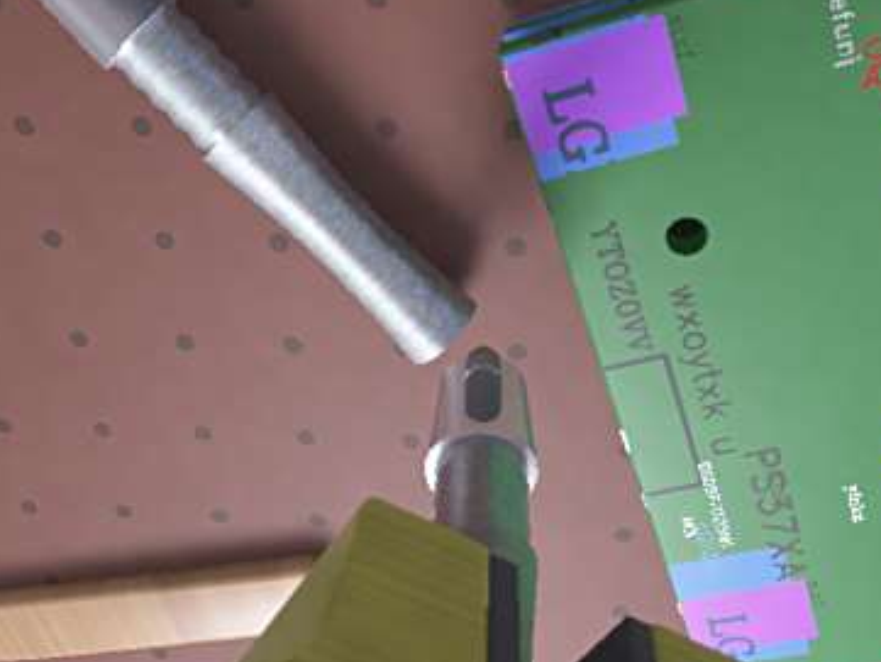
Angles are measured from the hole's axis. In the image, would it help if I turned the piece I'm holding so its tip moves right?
Yes
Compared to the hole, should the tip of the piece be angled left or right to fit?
Right.
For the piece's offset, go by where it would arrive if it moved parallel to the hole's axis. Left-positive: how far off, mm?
20.3 mm
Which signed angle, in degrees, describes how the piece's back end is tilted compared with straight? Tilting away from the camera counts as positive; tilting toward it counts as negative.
+3°
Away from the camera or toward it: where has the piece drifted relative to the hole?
Away from it
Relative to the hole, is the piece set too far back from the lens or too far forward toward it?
Too far back from the lens, 15.3 mm.
